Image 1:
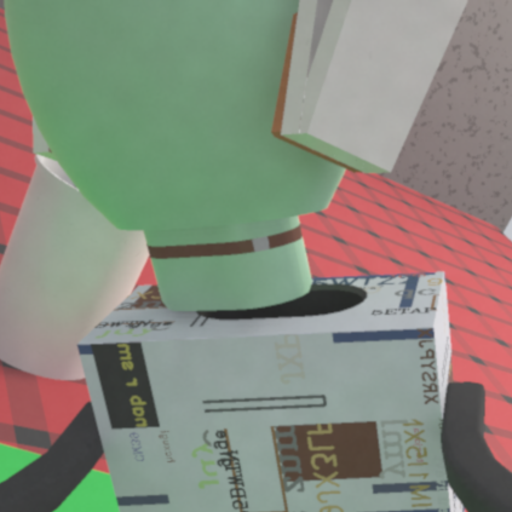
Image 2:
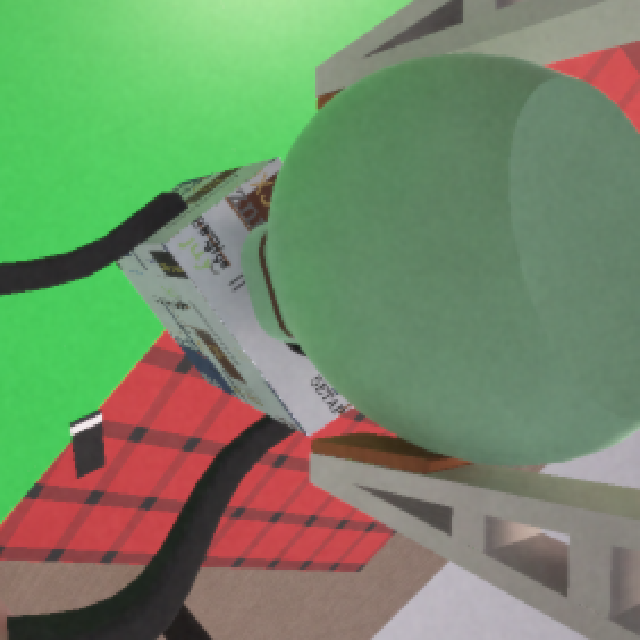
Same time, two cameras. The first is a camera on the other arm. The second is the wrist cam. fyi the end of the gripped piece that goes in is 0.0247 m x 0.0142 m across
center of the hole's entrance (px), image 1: (282, 300)
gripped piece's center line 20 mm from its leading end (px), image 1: (206, 166)
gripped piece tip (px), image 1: (238, 298)
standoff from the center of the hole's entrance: 2 mm
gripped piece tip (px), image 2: (281, 282)
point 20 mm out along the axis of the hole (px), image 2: (371, 308)
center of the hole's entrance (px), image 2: (304, 298)
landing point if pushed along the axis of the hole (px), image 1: (240, 307)

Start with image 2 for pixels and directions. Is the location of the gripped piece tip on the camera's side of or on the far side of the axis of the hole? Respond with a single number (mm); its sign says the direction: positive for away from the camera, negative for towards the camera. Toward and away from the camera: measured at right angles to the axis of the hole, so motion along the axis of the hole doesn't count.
-6

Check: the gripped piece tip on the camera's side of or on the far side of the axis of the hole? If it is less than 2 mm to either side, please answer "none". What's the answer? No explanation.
camera's side

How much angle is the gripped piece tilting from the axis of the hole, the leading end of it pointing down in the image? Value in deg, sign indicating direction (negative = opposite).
7

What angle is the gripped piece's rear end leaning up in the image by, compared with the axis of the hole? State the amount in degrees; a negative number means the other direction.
7
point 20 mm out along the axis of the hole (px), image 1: (262, 173)

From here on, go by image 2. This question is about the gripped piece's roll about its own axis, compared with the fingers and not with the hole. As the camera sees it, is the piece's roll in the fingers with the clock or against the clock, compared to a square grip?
against the clock

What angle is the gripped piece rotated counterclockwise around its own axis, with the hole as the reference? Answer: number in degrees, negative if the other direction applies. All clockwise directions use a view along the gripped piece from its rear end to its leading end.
-22
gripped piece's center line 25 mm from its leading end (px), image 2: (367, 273)
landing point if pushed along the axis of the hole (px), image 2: (277, 281)

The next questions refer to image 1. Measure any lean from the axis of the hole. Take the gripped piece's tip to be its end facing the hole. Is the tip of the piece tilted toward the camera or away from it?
toward

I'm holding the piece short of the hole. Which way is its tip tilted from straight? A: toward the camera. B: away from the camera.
A
